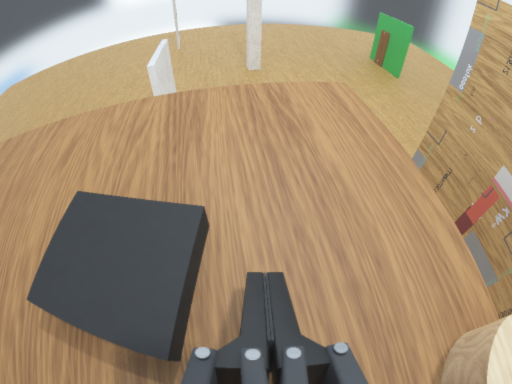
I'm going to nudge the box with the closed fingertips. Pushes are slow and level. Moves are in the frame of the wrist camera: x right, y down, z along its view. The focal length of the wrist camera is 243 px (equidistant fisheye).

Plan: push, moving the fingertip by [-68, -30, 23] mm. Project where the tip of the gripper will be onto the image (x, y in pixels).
[151, 222]

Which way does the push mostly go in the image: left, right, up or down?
left

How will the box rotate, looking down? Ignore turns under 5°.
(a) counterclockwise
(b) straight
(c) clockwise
a
